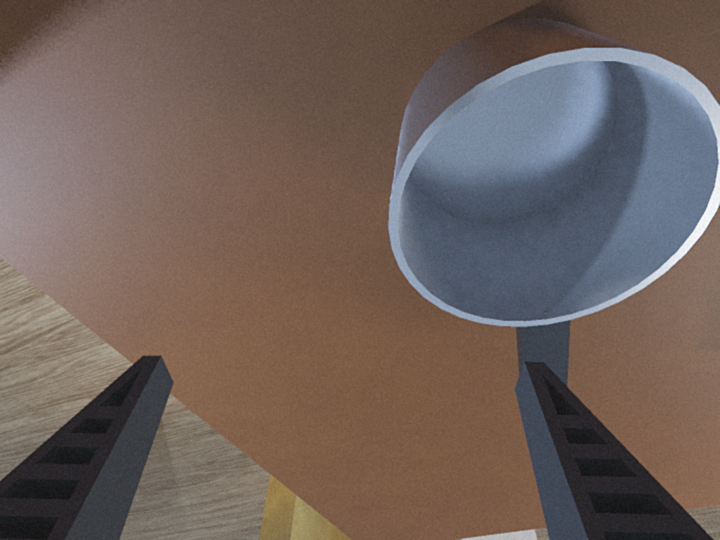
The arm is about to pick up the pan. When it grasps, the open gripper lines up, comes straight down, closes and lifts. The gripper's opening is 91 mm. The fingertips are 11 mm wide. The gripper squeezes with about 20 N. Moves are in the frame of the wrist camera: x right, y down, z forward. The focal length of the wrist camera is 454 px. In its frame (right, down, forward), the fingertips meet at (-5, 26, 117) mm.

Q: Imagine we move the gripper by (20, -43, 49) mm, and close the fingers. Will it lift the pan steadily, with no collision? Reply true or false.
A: false

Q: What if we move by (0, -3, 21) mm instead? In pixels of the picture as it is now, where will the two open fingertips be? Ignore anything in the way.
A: (197, 345) and (494, 349)

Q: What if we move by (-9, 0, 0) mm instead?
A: (133, 368) and (483, 374)
